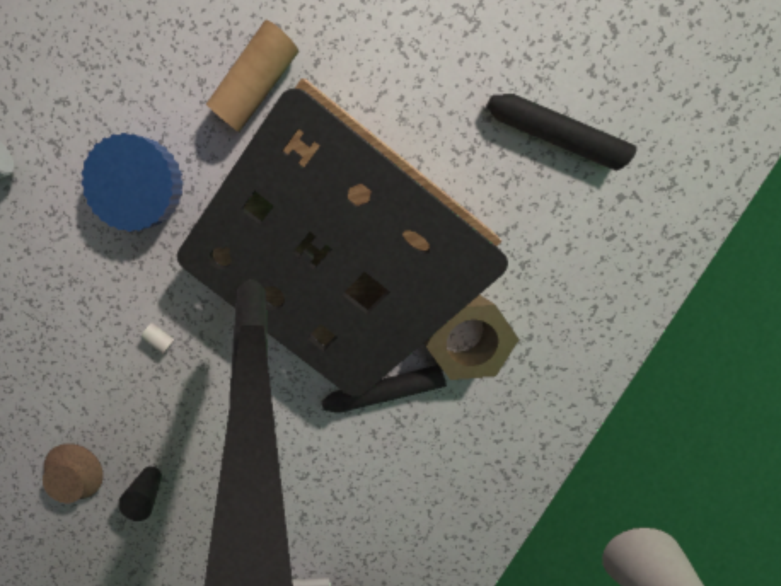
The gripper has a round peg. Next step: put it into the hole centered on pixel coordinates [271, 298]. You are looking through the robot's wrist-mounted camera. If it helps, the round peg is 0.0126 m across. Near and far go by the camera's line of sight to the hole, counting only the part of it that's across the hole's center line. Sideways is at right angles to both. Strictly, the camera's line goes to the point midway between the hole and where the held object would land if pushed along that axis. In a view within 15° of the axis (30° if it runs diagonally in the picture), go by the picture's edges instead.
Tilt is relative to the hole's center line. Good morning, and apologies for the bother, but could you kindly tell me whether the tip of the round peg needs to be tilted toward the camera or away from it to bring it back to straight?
Away
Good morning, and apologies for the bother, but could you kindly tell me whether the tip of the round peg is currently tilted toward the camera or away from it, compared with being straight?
Toward
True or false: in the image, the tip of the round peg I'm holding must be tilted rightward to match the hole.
True
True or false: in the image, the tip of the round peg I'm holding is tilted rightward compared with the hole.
False
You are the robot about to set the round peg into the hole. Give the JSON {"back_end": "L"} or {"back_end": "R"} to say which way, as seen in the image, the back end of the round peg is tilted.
{"back_end": "R"}
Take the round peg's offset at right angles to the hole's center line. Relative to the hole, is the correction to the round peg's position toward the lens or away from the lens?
Away from the lens
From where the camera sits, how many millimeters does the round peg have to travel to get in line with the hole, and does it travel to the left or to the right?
11 mm, to the right
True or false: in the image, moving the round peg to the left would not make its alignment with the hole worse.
False
